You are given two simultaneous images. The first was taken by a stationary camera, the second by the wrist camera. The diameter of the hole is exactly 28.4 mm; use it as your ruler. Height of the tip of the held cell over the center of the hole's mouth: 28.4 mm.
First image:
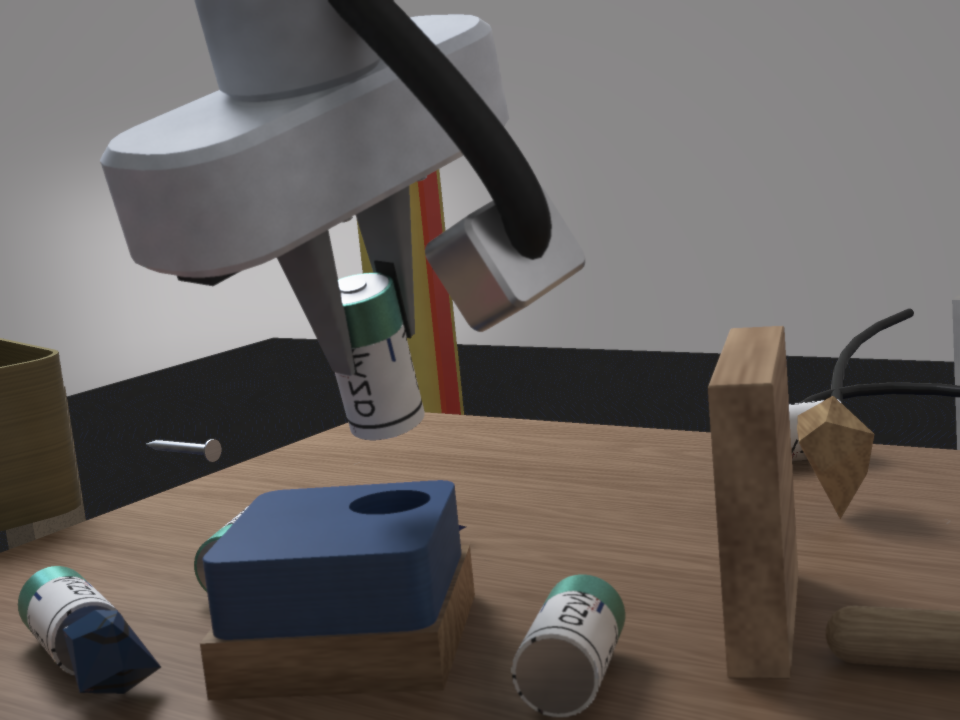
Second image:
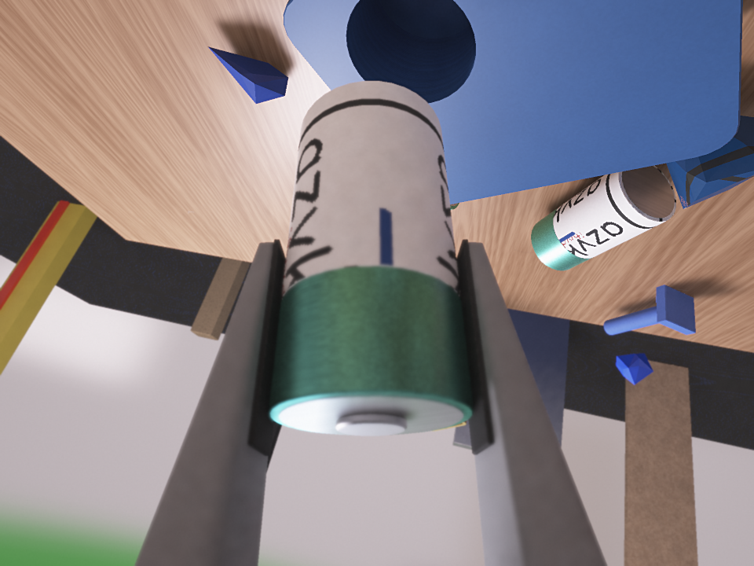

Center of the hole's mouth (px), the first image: [389, 501]
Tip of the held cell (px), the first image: [387, 421]
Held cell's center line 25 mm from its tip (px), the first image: [371, 356]
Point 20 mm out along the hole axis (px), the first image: [383, 445]
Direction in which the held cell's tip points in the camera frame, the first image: [0.20, 0.89, 0.42]
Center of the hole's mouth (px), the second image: [409, 50]
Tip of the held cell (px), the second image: [371, 142]
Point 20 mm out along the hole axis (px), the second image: [388, 118]
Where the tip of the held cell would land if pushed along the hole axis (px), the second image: [404, 41]
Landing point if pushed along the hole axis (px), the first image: [396, 501]
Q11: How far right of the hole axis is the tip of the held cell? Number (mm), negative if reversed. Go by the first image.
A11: 2.3
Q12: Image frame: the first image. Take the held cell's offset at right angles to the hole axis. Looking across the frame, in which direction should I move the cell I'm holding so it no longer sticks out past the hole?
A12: To the left.
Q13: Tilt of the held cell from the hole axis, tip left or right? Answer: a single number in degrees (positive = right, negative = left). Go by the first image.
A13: 7.2
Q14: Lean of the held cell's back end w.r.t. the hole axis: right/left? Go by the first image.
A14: Left
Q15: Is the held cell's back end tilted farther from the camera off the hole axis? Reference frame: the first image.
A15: No
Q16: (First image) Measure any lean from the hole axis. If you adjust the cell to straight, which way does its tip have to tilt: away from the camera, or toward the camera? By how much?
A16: Toward the camera, 13.3 degrees
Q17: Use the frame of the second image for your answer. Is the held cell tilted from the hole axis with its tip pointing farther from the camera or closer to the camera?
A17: Farther
